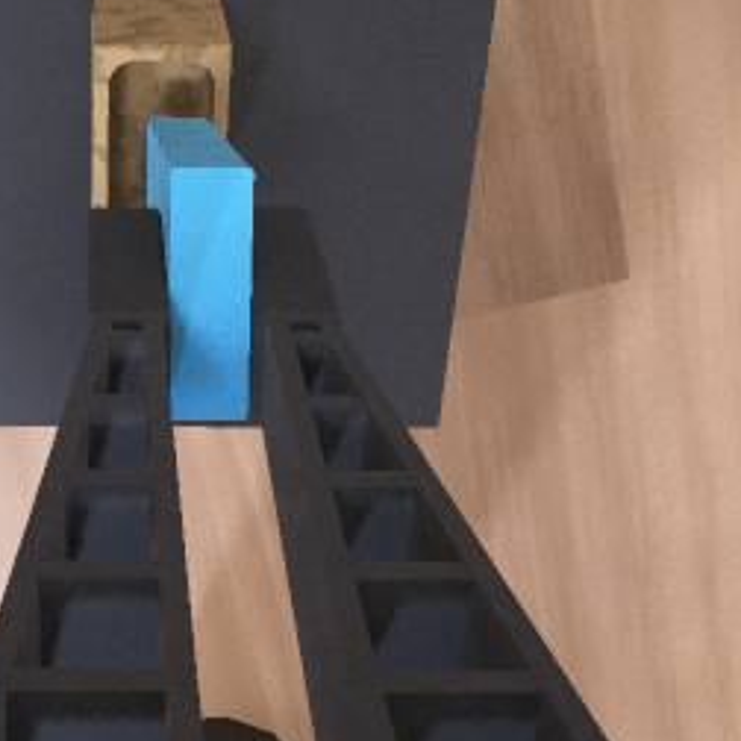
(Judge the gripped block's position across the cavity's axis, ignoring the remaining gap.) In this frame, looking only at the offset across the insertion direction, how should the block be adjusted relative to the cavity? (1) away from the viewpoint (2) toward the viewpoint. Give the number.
2

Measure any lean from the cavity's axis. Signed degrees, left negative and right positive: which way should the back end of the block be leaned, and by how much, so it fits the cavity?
-2.1°

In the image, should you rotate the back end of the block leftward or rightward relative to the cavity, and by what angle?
Leftward, 2.1°

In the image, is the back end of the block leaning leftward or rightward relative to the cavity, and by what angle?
Rightward, 2.1°

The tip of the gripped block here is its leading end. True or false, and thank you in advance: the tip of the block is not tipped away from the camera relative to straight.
False

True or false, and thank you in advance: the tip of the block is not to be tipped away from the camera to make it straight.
True

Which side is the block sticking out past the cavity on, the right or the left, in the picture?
right

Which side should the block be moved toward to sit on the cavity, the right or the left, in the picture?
left
